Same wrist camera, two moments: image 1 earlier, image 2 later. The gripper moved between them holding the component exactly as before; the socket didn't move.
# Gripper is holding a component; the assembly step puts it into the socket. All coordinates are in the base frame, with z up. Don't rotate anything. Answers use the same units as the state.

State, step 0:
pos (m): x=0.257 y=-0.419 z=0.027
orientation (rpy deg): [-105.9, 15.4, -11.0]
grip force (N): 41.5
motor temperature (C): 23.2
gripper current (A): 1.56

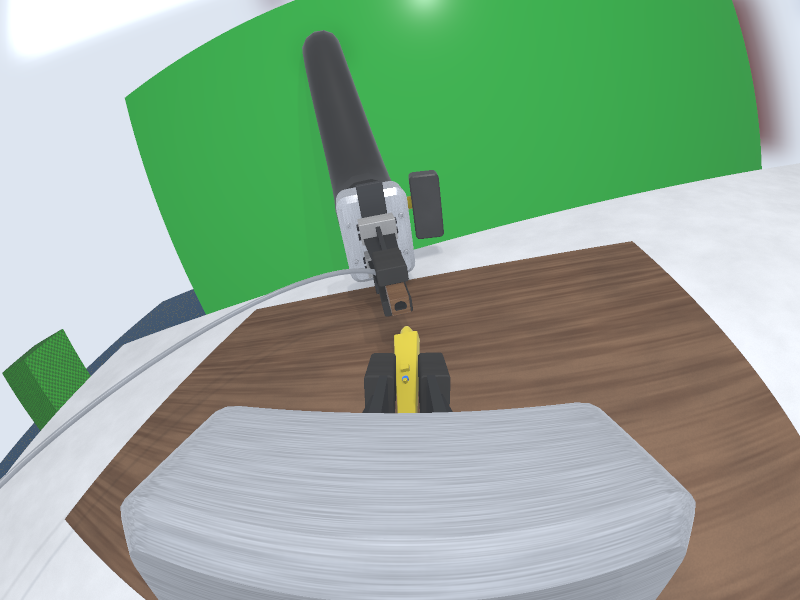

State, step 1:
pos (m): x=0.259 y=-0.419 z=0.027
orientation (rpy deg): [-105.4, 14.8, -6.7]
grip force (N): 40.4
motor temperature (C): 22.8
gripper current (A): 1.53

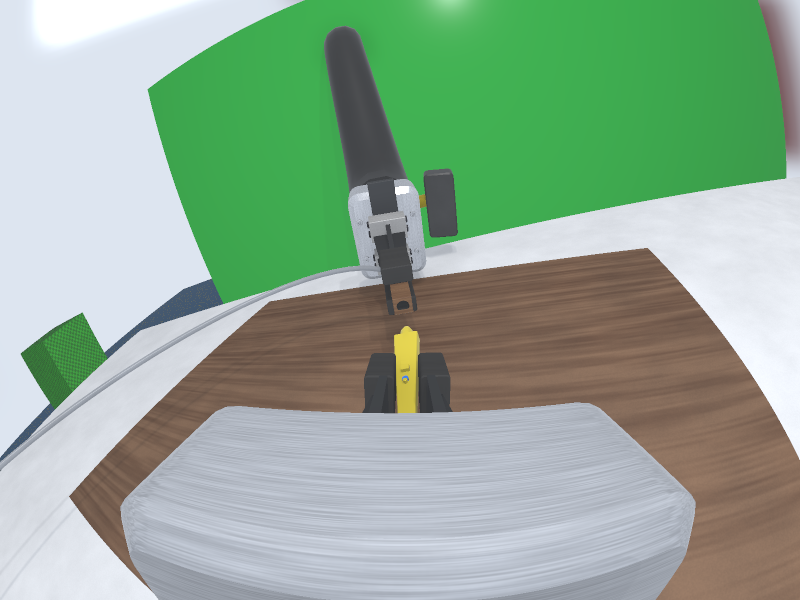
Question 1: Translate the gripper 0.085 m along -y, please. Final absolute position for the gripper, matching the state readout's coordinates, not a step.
x=0.259 y=-0.504 z=0.027
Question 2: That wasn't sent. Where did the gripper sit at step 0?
x=0.257 y=-0.419 z=0.027
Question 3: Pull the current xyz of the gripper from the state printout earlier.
x=0.259 y=-0.419 z=0.027
